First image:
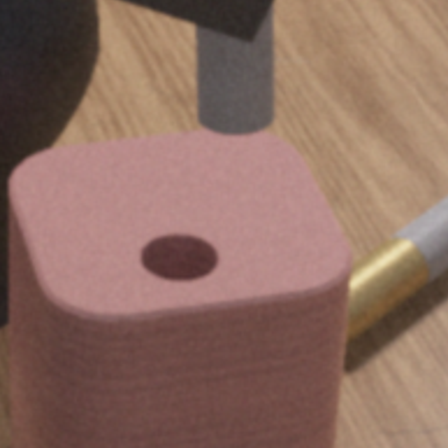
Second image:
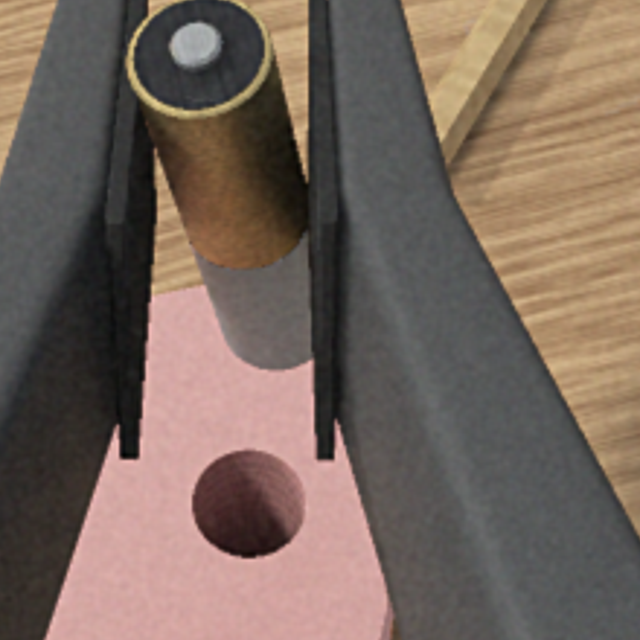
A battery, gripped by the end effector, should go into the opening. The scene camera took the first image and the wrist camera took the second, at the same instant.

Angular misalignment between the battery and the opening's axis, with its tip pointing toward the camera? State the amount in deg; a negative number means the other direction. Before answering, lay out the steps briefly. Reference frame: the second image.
Tip at (278, 318)
30 mm back along its center line: (228, 150)
If it were straight, that would be at (279, 129)
The difference has a component of 18.0 px toward the camera
At about 10.85 px/mm, that's 18.0 / 10.85 = 1.7 mm
Its back end leans asin(1.7 / 30) = 3° that way, so its tip points away from the camera
So: -3

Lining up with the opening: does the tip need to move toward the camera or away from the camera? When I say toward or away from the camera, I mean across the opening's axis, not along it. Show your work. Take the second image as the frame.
The second image: tip at (278, 318), opening at (248, 503)
The first image: tip at (236, 120), opening at (179, 257)
Let g be the gap along the axis, d the offset away from the second image's camera, and s the offset to the right in the second image
s ≈ 3.0 mm
In the second image it looks 16.0 mm out along the axis: 0.39 g + 0.92 d - 0.02 s = 16.0
In the first image it looks 18.6 mm out along the axis: 0.8 g + 0.04 d - 0.6 s = 18.6
Solving: g = 25.2 mm, d = 6.8 mm
So: toward

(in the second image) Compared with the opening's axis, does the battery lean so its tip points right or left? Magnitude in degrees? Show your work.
Tip at (278, 318)
30 mm back along its center line: (228, 150)
If it were straight, that would be at (279, 129)
The difference has a component of 51.1 px left
At about 13.03 px/mm, that's 51.1 / 13.03 = 3.9 mm
Its back end leans asin(3.9 / 30) = 7° that way, so its tip points right
So: right, 7°
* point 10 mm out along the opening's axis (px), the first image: (182, 199)
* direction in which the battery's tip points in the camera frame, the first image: [0.02, 0.92, 0.40]
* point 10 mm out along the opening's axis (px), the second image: (247, 459)
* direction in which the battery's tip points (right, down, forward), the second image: [0.17, 0.55, 0.82]
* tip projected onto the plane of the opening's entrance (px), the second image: (278, 439)
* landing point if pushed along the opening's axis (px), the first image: (227, 270)
